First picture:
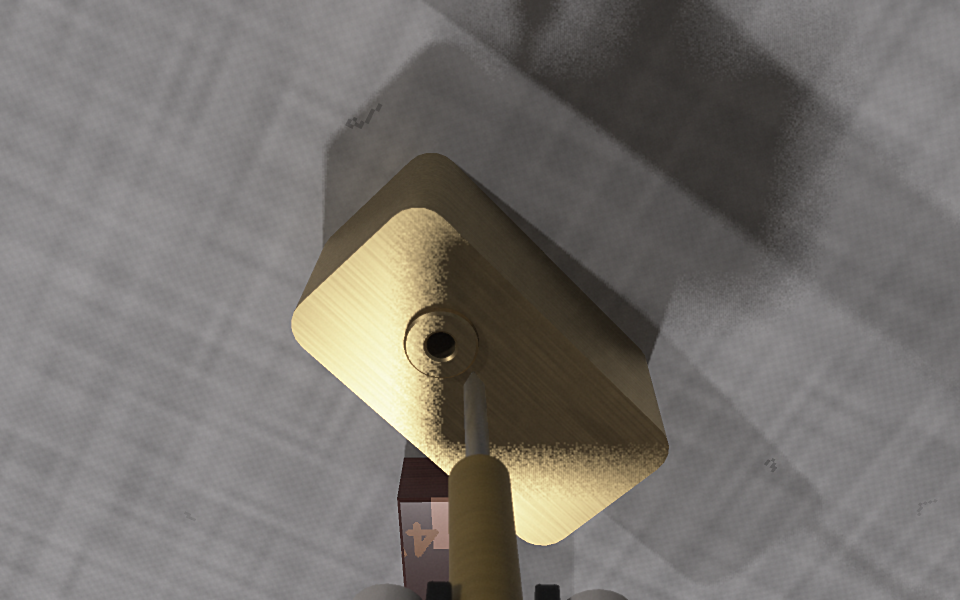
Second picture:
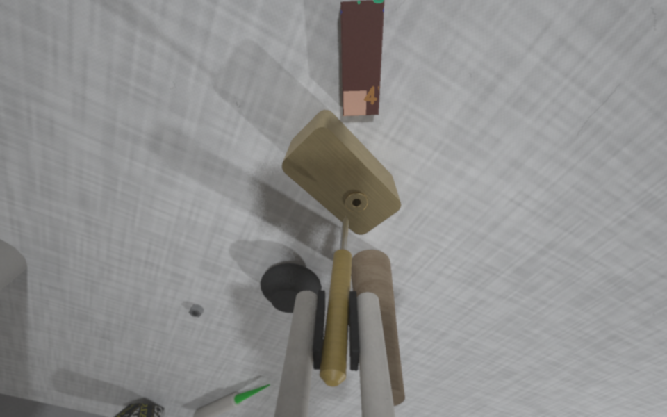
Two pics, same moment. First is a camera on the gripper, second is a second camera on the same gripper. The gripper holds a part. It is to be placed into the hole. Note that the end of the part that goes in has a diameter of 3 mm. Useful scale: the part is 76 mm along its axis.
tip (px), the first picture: (473, 372)
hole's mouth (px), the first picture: (440, 346)
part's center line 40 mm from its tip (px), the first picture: (483, 546)
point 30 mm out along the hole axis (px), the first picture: (426, 455)
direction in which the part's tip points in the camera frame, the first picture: [-0.03, -0.40, 0.92]
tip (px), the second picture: (346, 215)
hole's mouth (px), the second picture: (356, 203)
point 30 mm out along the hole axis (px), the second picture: (359, 241)
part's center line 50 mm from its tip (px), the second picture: (338, 302)
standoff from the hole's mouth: 10.0 mm
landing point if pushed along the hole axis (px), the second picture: (346, 204)
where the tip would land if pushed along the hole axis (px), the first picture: (475, 341)
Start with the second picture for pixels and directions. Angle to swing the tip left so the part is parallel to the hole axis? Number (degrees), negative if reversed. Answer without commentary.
3
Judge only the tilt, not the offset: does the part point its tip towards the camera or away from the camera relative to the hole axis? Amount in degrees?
towards, 1°
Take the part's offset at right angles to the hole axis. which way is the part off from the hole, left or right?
left
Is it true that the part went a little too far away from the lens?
Yes
